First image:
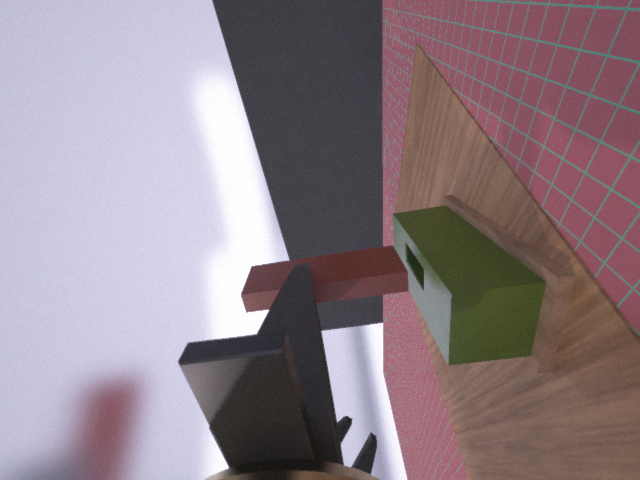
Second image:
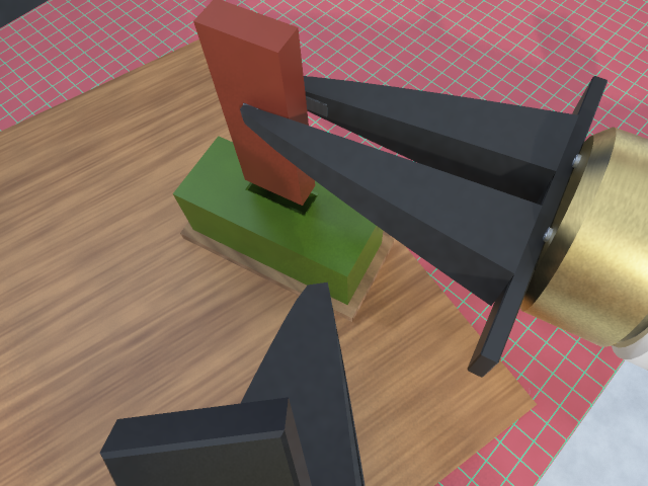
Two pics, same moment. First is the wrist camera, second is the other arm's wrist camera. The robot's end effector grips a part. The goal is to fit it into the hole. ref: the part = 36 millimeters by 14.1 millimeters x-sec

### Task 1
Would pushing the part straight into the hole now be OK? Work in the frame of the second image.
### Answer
Yes. It's lined up and straight, so push it straight in.
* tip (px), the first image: (400, 266)
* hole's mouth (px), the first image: (413, 264)
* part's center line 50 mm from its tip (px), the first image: (324, 277)
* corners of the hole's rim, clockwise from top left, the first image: (405, 243), (423, 269), (423, 289), (406, 260)
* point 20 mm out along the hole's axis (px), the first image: (383, 269)
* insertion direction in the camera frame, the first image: [0.99, -0.15, -0.07]
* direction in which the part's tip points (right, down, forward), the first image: [0.99, -0.15, -0.07]
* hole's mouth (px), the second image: (281, 191)
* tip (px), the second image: (279, 182)
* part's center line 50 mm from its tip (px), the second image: (266, 121)
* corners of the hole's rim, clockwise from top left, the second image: (261, 170), (316, 194), (303, 214), (247, 188)
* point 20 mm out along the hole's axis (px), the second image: (277, 170)
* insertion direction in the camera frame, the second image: [0.02, 0.45, 0.89]
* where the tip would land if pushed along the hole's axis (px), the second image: (281, 191)
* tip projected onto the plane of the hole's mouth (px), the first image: (413, 264)
